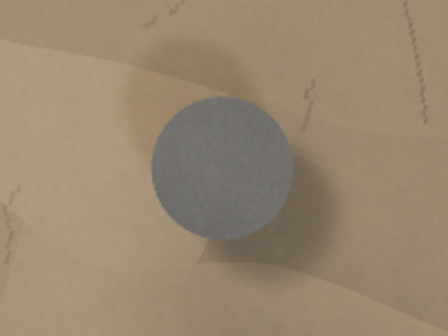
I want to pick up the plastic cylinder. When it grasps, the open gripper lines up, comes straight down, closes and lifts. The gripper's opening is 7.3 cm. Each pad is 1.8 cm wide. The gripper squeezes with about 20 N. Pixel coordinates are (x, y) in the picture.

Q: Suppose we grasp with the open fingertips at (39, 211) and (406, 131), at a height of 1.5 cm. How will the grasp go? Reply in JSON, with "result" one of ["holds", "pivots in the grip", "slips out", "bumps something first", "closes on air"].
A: {"result": "holds"}
